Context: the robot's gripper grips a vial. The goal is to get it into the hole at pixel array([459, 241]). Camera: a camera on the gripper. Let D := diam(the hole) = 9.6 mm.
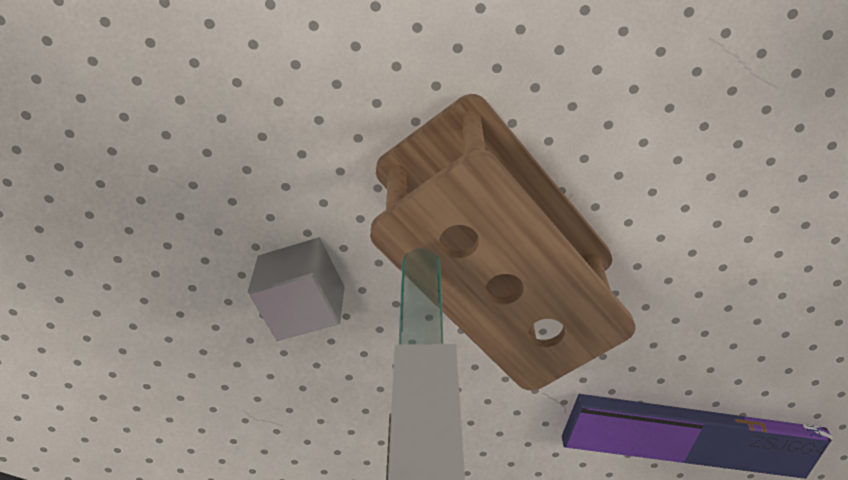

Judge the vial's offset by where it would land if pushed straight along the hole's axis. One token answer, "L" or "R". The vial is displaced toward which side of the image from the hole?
L
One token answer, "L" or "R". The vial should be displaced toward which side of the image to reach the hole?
R
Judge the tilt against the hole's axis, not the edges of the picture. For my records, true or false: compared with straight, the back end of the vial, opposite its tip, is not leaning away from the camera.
True
